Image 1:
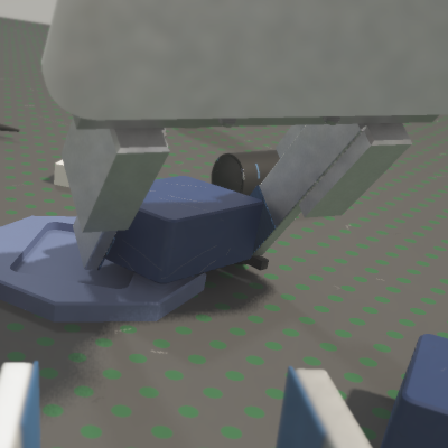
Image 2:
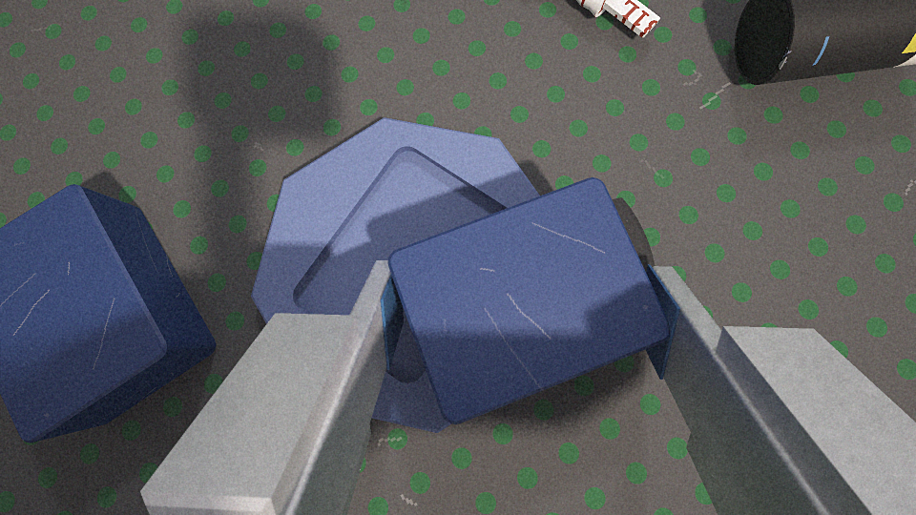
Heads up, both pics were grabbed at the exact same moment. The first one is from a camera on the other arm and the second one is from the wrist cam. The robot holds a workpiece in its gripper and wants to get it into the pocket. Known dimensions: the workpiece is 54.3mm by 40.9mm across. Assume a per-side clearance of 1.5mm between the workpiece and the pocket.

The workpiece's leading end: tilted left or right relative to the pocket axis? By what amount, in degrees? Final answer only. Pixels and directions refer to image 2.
left, 1.7 degrees
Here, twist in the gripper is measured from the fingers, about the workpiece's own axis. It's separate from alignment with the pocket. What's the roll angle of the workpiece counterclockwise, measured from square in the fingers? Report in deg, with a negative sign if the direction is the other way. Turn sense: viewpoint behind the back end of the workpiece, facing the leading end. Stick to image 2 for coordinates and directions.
22.7
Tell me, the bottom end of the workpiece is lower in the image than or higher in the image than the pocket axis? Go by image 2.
lower
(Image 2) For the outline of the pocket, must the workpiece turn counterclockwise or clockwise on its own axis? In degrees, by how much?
counterclockwise, 34.6 degrees
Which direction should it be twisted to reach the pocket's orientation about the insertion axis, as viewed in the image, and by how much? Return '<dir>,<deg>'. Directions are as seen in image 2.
counterclockwise,34.6
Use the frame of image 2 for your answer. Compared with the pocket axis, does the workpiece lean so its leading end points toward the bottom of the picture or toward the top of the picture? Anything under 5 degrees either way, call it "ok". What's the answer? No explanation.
ok
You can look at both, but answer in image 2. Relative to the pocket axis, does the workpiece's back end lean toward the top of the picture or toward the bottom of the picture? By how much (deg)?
up, 1.4 degrees
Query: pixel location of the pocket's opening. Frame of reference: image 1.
(84, 251)
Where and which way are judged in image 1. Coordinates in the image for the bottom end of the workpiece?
(169, 254)
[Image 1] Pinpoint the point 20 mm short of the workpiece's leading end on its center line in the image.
(177, 203)
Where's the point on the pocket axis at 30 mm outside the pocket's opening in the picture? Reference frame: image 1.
(90, 175)
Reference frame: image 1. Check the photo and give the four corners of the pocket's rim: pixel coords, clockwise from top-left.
(49, 220), (150, 236), (126, 290), (6, 270)
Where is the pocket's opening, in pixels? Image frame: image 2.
(407, 259)
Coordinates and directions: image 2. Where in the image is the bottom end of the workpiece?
(515, 303)
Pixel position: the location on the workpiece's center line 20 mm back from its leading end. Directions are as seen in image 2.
(525, 295)
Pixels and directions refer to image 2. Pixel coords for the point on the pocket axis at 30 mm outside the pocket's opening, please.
(386, 238)
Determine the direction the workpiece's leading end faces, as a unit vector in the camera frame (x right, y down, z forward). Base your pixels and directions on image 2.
[0.01, 0.19, 0.98]
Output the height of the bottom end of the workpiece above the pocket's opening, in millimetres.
1.9 mm
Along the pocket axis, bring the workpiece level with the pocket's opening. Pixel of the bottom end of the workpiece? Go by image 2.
(515, 304)
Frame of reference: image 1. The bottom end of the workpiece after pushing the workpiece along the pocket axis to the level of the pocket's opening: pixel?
(168, 258)
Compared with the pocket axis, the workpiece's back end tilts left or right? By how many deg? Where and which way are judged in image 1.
right, 0.9 degrees
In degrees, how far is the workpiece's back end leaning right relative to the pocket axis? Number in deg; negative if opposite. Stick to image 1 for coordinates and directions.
0.9
